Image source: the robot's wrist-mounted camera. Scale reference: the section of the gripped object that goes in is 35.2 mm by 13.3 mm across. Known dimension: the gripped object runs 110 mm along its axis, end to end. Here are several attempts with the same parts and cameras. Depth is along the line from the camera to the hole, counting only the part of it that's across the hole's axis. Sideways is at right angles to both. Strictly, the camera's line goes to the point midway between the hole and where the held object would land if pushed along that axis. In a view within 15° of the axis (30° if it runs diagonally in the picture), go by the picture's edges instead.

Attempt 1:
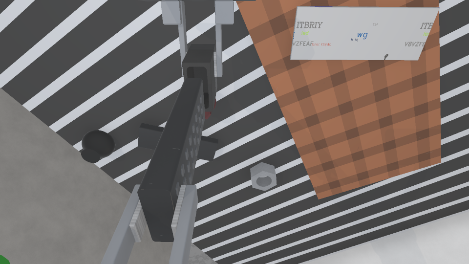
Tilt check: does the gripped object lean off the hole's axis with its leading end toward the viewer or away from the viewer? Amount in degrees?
0.0°

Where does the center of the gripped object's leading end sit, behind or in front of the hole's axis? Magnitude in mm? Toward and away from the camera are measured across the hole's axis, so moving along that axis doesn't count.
0 mm

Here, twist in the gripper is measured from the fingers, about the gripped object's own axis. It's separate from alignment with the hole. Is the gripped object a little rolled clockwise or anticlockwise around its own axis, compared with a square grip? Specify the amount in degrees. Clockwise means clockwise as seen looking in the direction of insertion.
0.0°

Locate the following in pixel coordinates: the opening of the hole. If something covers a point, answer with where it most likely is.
[198, 88]

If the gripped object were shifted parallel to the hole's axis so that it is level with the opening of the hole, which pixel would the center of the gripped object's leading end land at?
[198, 88]

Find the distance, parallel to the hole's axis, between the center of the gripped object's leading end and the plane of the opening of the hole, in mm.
18 mm

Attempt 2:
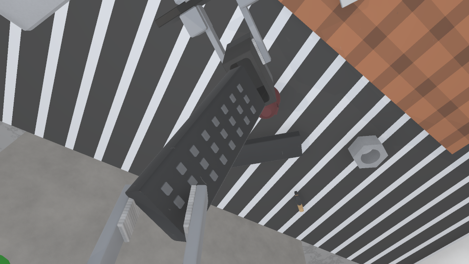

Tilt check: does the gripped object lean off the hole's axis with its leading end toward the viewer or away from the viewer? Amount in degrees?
7.7° toward

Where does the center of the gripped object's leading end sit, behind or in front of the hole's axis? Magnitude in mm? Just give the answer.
1 mm behind

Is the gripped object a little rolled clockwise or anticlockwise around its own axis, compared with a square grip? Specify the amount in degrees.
33.1° anticlockwise

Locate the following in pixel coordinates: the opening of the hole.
[250, 83]

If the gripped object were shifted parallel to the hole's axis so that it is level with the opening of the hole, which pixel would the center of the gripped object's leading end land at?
[247, 85]

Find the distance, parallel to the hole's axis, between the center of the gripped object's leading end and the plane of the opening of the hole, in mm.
6 mm

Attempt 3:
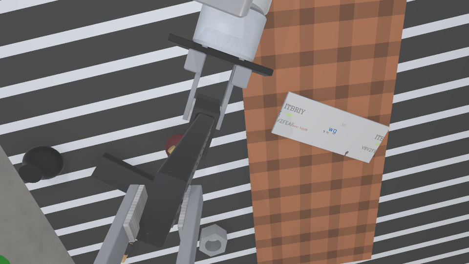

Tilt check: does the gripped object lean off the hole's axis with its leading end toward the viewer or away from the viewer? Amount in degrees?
3.9° away

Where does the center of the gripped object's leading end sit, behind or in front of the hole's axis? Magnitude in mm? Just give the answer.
2 mm in front

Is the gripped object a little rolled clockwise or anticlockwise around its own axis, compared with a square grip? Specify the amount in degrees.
21.5° clockwise

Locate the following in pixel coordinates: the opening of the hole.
[199, 134]

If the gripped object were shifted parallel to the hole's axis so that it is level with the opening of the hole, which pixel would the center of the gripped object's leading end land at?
[200, 132]

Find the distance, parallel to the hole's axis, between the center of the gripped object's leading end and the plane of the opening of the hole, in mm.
6 mm

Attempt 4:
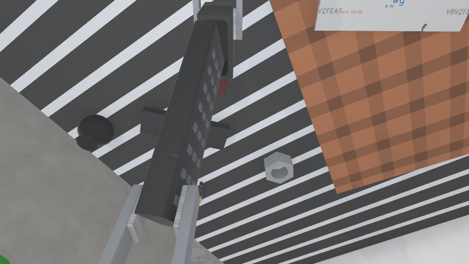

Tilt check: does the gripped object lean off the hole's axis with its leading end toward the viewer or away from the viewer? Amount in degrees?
29.7° toward

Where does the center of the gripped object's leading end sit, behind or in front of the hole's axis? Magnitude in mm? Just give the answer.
6 mm in front

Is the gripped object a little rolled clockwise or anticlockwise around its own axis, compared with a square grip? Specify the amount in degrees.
5.7° anticlockwise

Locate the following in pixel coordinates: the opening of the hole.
[216, 49]

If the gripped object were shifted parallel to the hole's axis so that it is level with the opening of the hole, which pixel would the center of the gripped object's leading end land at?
[212, 39]

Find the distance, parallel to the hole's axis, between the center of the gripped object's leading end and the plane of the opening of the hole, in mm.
10 mm

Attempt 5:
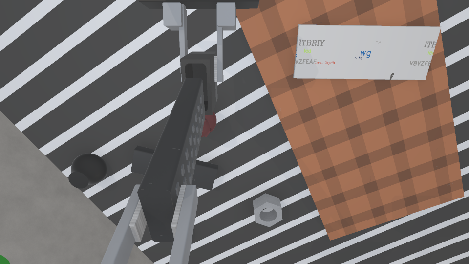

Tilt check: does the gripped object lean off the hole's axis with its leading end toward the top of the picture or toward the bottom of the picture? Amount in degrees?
11.7° up

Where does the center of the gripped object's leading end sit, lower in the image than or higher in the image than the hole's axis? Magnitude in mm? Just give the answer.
8 mm lower

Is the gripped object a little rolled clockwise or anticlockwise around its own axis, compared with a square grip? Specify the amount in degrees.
0.0°

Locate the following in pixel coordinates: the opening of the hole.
[196, 88]

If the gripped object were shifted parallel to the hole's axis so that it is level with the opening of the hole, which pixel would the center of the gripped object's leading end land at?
[196, 97]

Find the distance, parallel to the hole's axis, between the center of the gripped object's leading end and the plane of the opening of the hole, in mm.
Can't tell exactly at this size: roughly 0 to 10 mm. A closer look would help.

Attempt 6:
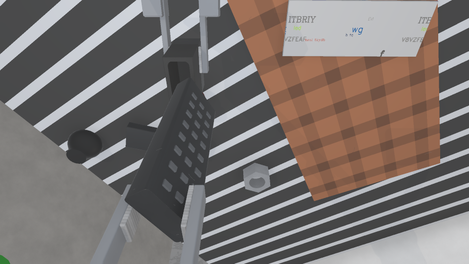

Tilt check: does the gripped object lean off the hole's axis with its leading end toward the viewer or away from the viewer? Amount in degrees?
0.0°

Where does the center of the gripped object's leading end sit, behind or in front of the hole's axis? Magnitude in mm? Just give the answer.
2 mm behind

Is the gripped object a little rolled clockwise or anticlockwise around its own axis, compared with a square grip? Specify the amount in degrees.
30.3° anticlockwise

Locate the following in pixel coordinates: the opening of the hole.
[181, 85]

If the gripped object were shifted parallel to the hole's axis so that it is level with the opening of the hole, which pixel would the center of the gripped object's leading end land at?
[198, 94]

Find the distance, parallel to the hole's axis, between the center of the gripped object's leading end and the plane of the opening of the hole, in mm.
8 mm

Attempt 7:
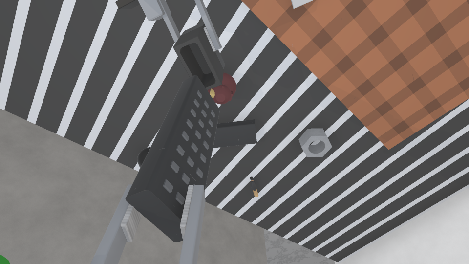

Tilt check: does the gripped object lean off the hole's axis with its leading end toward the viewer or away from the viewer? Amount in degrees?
1.5° toward

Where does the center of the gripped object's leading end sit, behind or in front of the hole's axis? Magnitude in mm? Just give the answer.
11 mm behind

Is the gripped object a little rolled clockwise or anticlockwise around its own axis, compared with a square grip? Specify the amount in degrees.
28.7° anticlockwise

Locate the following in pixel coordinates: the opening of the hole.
[198, 66]

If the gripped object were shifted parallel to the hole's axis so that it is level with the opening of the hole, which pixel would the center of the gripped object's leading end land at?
[206, 81]

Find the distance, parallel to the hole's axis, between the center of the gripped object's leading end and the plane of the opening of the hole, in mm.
28 mm
